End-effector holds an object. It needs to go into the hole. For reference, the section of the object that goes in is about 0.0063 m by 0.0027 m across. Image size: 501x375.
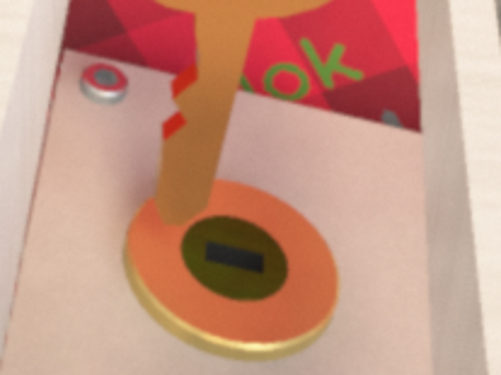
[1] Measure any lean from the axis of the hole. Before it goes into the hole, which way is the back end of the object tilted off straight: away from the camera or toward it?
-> The back end is tilted 3° toward the camera.
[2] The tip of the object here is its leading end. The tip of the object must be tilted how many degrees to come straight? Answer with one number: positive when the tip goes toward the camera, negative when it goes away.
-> +3°
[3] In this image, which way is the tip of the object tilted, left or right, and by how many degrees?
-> Right, 3 degrees
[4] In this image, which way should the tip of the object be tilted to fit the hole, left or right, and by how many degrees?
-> Left, 3 degrees
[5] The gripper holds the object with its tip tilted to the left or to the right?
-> The tip is tilted to the right.
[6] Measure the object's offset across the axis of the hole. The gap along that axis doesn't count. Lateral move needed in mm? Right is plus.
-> 7.8 mm
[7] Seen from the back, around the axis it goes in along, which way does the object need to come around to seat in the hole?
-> Clockwise
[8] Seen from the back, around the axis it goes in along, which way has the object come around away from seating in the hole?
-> Counterclockwise
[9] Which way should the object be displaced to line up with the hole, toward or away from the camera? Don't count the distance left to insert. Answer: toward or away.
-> away
